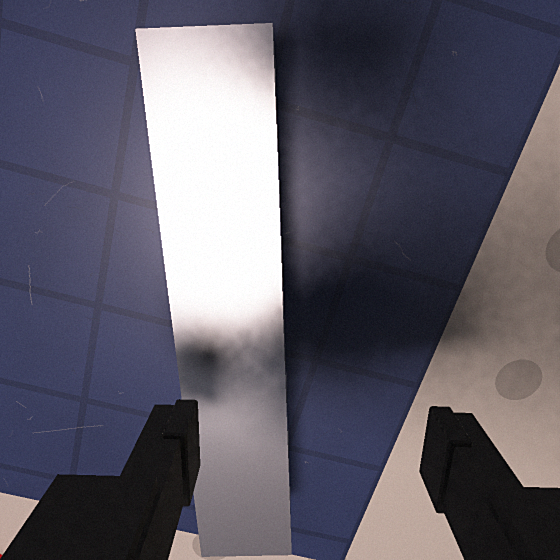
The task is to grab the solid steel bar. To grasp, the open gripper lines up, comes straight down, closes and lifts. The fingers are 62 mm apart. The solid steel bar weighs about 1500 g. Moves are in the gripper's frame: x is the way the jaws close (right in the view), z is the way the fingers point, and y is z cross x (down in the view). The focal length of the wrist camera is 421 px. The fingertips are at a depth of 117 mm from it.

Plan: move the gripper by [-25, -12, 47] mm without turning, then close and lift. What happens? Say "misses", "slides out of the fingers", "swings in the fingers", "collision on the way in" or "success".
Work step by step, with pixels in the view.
Open fingertips: [153, 322] and [320, 326]
Their height above the table: 10 mm
Way in: clear.
The fingers overlap it by 21 mm from their tips.
Width at the pads: 36 mm
Once gripped, the pads press on it head-on.
Weight: about 1500 g
Center of mass: [234, 326], 2 mm horizontally from the middle of where it's gripped
The pads can hold that.
Answer: success
